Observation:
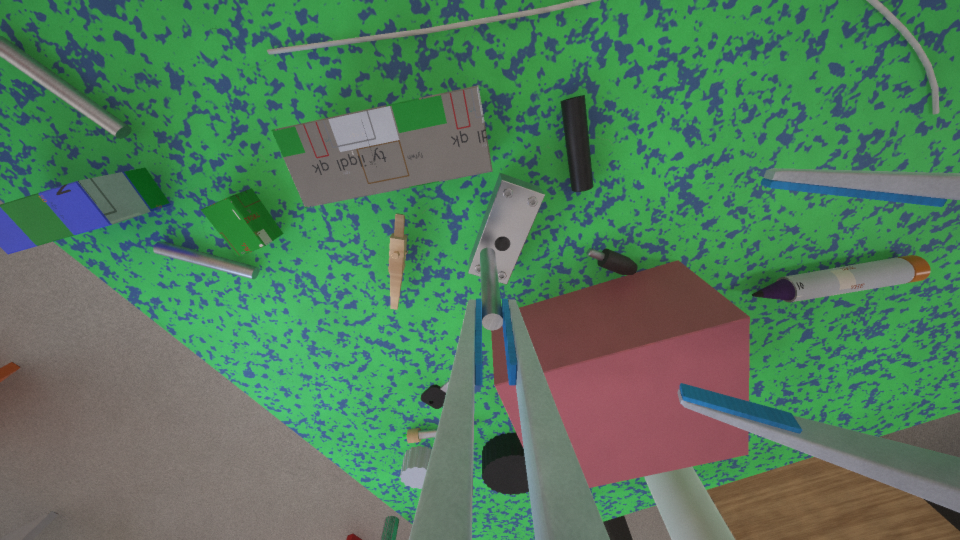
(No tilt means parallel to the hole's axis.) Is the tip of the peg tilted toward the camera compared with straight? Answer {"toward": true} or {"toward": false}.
{"toward": true}

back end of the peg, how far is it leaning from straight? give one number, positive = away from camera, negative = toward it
+4°

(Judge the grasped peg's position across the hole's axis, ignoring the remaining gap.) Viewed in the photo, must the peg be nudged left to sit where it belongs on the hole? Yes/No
No

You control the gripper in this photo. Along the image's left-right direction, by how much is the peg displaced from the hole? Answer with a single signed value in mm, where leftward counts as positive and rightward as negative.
+9 mm

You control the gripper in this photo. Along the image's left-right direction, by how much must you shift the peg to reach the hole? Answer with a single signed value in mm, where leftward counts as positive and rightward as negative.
-9 mm
